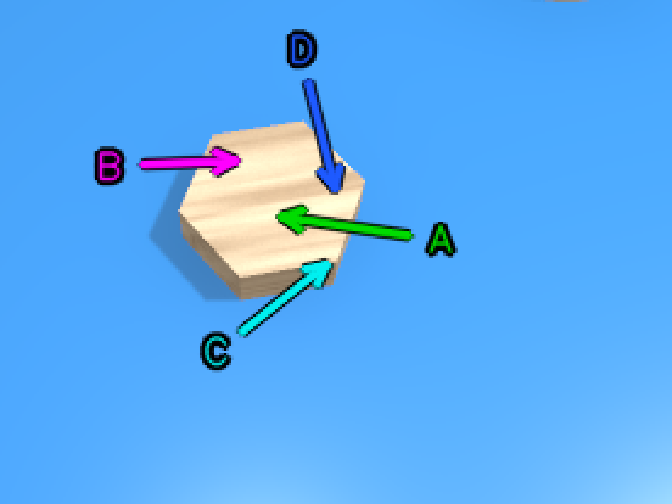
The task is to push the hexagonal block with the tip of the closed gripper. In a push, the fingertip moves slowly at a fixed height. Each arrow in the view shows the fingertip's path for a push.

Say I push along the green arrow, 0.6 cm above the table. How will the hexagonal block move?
It slides along with almost no turn.
